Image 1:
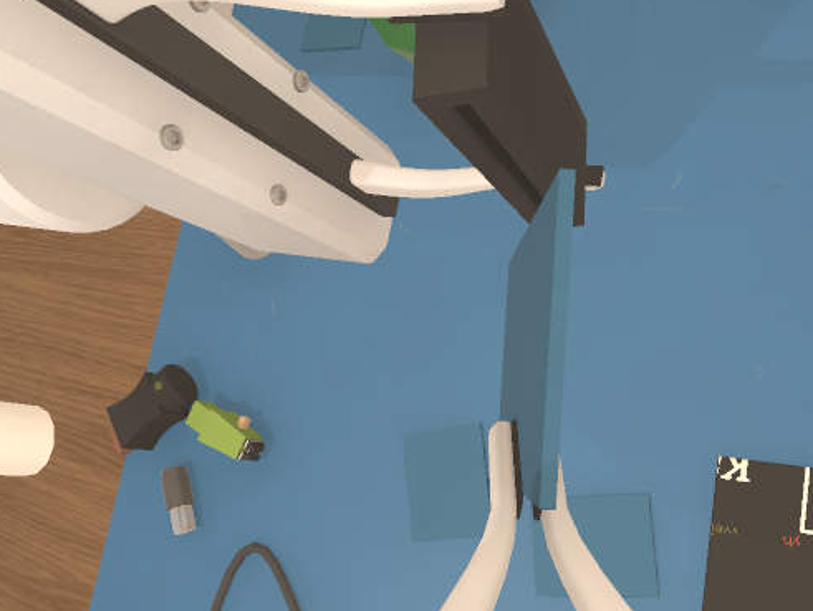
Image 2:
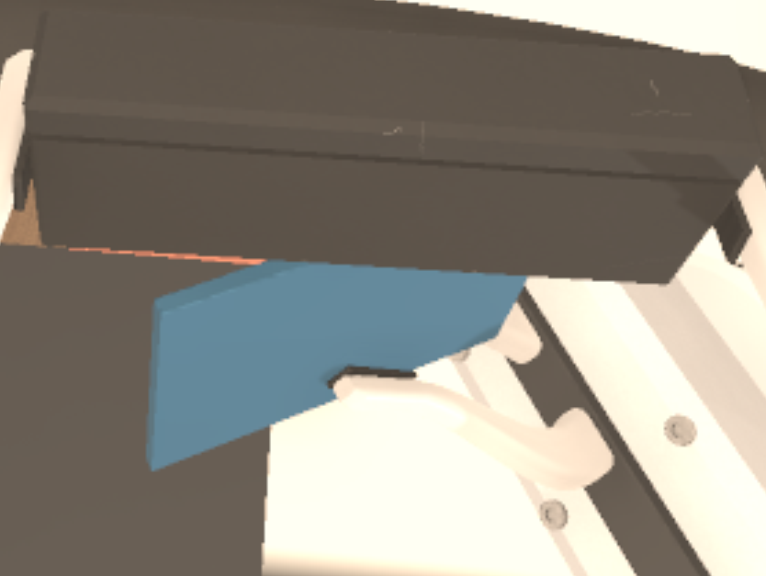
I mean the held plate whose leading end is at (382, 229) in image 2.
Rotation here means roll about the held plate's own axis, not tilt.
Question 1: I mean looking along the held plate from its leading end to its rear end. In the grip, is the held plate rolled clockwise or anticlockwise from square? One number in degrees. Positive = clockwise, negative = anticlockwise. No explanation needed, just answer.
0
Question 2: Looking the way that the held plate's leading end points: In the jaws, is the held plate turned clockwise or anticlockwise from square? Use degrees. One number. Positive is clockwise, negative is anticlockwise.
0
